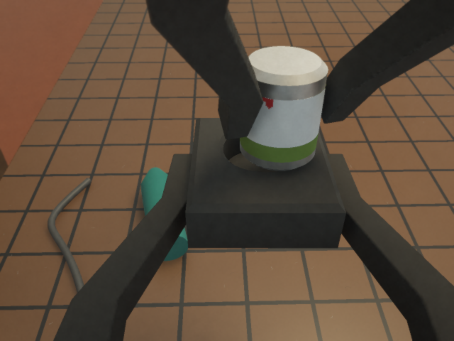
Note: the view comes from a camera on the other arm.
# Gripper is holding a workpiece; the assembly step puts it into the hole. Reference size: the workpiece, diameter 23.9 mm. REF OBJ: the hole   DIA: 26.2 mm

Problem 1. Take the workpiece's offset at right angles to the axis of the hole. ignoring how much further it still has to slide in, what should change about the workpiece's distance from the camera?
make it farther
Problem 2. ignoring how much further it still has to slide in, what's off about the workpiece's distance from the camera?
it's too close
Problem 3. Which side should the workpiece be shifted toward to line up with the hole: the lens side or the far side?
the far side
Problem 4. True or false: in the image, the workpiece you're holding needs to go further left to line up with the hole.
True
